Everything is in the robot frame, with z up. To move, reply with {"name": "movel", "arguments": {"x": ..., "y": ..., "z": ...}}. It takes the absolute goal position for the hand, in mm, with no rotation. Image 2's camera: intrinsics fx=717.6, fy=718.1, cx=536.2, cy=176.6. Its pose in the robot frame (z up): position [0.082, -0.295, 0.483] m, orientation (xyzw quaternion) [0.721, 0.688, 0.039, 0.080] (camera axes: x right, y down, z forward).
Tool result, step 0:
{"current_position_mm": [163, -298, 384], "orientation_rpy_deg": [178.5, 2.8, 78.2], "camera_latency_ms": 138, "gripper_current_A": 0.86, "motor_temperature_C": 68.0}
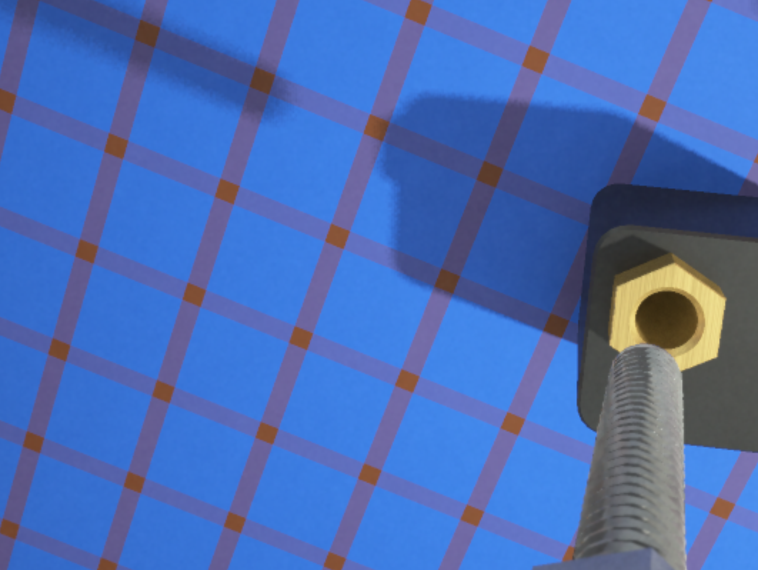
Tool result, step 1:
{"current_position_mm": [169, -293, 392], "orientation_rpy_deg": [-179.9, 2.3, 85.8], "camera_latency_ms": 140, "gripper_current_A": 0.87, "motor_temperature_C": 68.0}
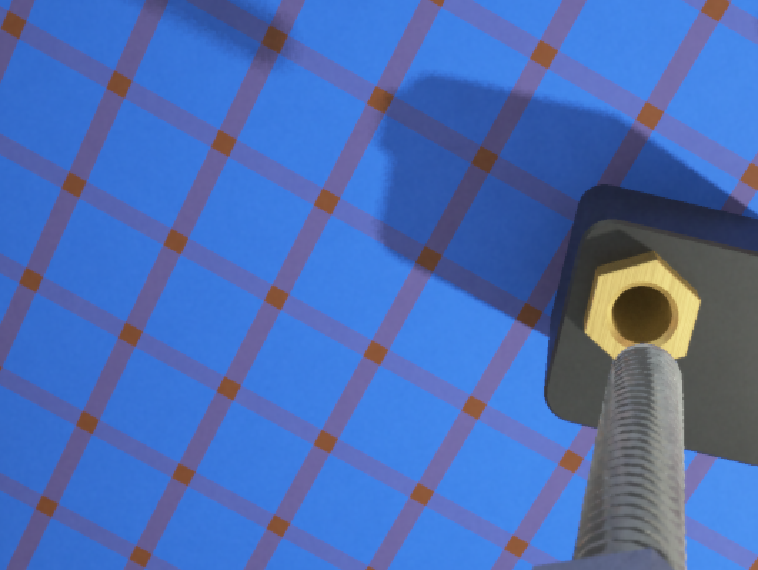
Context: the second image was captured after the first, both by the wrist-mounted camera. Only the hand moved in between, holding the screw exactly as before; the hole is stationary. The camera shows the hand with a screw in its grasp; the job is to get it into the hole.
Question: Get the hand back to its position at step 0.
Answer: {"name": "movel", "arguments": {"x": 163, "y": -298, "z": 384}}
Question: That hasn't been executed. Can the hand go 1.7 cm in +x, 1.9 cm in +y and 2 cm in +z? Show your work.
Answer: Now at [169, -293, 392]
Move by [17, 19, 20]
x: 169 + 17 = 186
y: -293 + 19 = -274
z: 392 + 20 = 412
=> {"name": "movel", "arguments": {"x": 186, "y": -274, "z": 412}}
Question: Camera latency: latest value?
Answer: 140 ms
